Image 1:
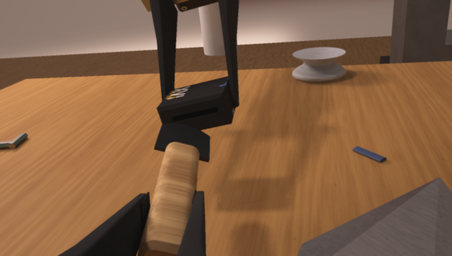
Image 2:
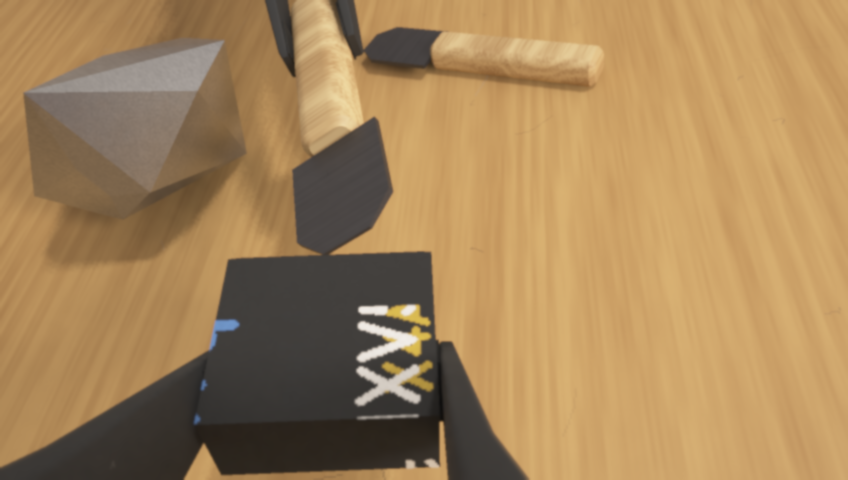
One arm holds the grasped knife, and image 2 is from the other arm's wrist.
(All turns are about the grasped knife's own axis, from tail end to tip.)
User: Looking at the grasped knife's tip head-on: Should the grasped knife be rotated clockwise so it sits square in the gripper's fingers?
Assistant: Yes
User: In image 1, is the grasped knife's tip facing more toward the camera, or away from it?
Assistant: Away
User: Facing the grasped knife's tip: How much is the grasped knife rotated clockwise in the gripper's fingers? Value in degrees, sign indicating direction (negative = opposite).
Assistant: -17.6
